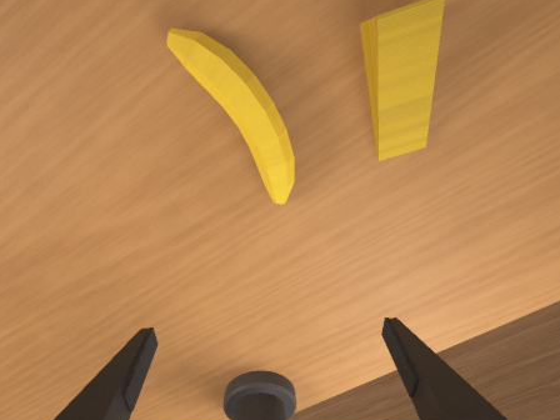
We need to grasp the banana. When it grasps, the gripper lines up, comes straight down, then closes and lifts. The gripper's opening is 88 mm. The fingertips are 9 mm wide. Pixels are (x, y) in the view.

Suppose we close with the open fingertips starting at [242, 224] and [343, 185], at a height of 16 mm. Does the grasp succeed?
No.
